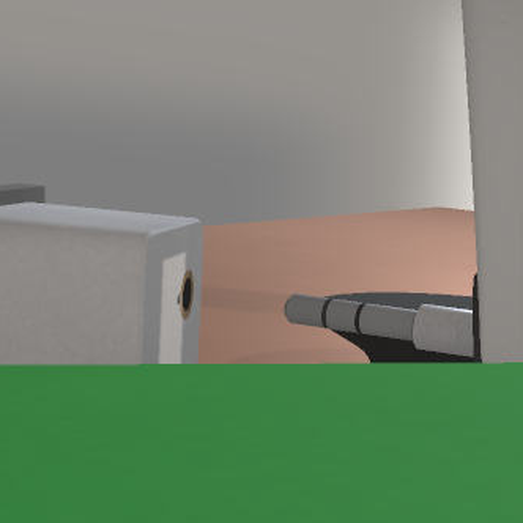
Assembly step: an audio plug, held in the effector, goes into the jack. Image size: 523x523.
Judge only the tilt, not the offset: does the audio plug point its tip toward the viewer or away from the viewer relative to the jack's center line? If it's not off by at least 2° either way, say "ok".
Away

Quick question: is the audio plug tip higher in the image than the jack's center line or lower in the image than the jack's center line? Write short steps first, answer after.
Tip at (289, 307), jack at (186, 294)
Gap along the axis ≈ 20.2 mm
Pushed straight in, it lands at (191, 299)
Its miss has a component of 4.3 px toward the bottom of the picture
Scale that way ≈ 4.81 px/mm
Offset = 4.3 / 4.81 = 0.9 mm
Answer: Lower

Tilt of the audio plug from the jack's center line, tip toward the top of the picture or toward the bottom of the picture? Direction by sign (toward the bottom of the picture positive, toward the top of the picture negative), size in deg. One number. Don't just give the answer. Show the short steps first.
Tip at (289, 307)
30 mm back along its center line: (421, 326)
If it were straight, that would be at (431, 320)
The difference has a component of 6.8 px toward the bottom of the picture
At about 4.75 px/mm, that's 6.8 / 4.75 = 1.4 mm
Its rear end leans asin(1.4 / 30) = 3° that way, so its tip points toward the top of the picture
Answer: -3

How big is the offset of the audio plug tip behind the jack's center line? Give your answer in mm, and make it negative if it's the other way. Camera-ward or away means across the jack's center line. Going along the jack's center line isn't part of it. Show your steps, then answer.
Tip at (289, 307), jack at (186, 294)
Gap along the axis ≈ 20.2 mm
Pushed straight in, it lands at (191, 299)
Its miss has a component of 4.9 px away from the viewer
Scale that way ≈ 1.2 px/mm
Offset = 4.9 / 1.2 = 4.1 mm
Answer: 4.1

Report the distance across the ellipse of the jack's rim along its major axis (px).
35 px

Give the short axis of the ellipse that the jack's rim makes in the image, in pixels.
9 px

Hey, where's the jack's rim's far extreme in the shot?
(191, 294)

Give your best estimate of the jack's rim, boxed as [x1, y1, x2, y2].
[182, 277, 191, 311]

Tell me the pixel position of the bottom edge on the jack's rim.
(185, 311)
